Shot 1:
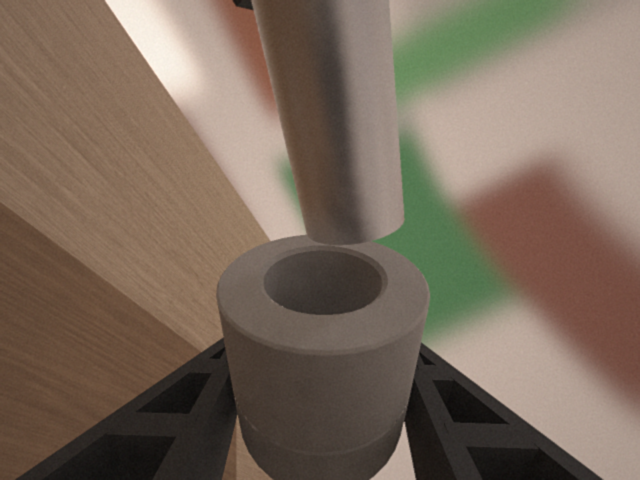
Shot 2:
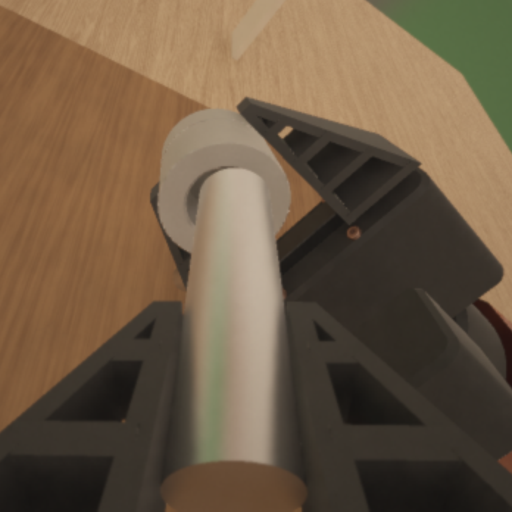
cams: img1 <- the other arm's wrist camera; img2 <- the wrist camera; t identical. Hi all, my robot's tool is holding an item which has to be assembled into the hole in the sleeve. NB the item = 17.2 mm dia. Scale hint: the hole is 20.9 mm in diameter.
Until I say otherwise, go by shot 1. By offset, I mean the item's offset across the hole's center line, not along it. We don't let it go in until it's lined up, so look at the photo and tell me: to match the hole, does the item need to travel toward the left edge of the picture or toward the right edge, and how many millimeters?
Toward the left edge, 5 mm
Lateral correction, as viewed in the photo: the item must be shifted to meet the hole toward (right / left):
Left
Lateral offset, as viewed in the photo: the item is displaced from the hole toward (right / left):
Right
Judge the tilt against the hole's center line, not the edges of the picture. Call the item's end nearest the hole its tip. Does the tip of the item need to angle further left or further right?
Further left
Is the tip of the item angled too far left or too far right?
Too far right
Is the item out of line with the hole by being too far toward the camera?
No
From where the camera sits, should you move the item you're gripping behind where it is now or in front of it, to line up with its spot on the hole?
In front
